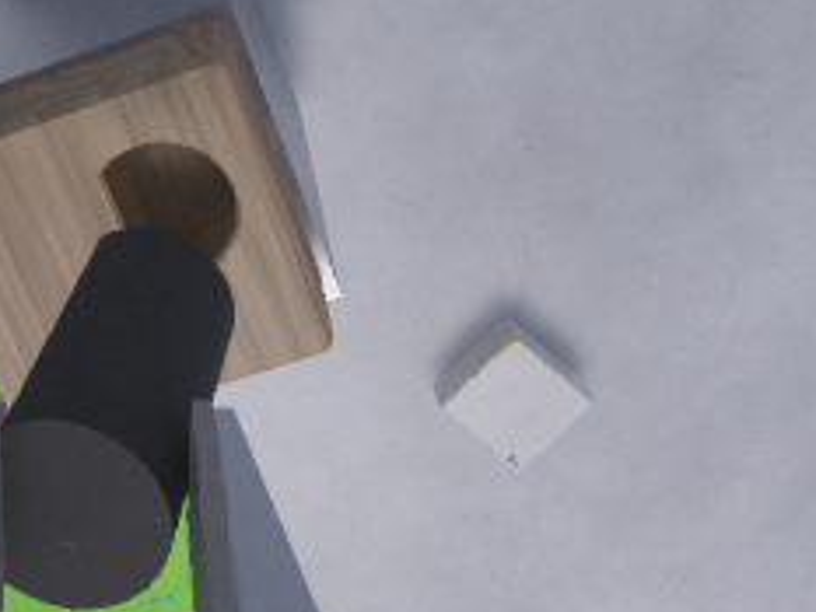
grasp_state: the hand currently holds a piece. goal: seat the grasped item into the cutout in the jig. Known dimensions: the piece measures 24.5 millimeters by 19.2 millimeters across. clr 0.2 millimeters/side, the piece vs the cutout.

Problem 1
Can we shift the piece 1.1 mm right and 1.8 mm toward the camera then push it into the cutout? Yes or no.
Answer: No. That move goes the wrong way. Swing the piece's rear end 9.3° right and 3.6° toward the camera, pivoting on its tip. Turn it 22.0° counterclockwise, as seen from its rear end. Shift the piece 1.1 mm right and 1.8 mm away from the camera. Then push it straight in.
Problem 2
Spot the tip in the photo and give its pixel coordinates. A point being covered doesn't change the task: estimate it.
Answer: (148, 306)
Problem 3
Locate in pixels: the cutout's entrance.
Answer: (163, 213)
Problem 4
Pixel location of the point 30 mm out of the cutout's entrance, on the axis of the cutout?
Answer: (157, 293)
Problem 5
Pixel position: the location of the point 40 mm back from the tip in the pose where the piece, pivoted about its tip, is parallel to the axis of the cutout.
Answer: (135, 469)
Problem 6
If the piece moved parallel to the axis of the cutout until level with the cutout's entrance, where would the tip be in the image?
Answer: (157, 202)
